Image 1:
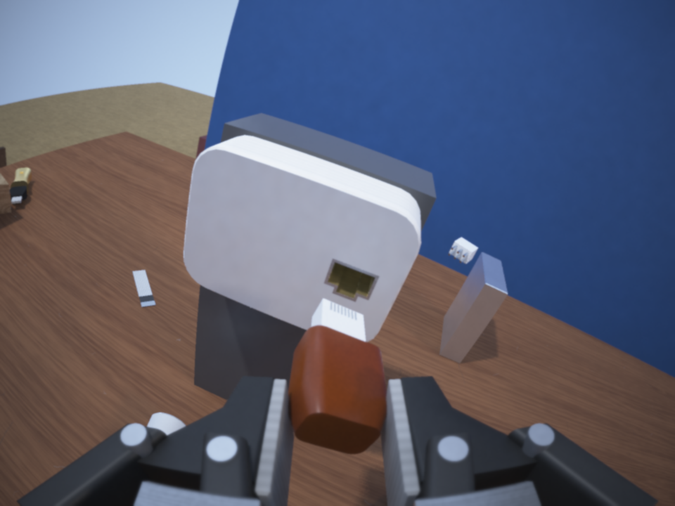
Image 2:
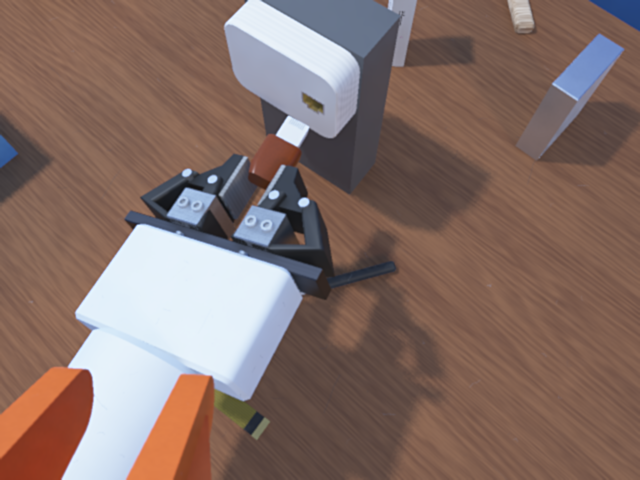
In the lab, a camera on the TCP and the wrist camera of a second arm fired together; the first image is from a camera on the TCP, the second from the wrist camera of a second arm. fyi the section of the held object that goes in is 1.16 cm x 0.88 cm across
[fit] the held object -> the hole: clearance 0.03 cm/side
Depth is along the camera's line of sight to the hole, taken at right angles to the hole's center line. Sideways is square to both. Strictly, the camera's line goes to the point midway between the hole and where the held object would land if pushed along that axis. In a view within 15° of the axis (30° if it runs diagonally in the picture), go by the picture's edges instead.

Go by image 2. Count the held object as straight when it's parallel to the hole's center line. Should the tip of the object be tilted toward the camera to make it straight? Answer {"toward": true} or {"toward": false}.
{"toward": true}
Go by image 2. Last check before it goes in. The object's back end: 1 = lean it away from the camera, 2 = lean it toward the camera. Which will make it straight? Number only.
1
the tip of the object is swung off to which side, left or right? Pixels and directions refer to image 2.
left
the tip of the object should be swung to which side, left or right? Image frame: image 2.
right
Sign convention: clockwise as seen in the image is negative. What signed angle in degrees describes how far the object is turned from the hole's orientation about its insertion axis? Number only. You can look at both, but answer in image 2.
-9.2
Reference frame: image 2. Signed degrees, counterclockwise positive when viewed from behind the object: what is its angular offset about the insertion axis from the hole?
-9.2
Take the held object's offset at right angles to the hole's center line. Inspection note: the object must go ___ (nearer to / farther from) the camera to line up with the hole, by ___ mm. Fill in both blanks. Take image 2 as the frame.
Nearer to, 3.8 mm
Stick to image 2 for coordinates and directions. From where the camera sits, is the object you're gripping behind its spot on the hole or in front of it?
Behind
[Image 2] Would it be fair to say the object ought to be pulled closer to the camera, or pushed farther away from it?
pulled
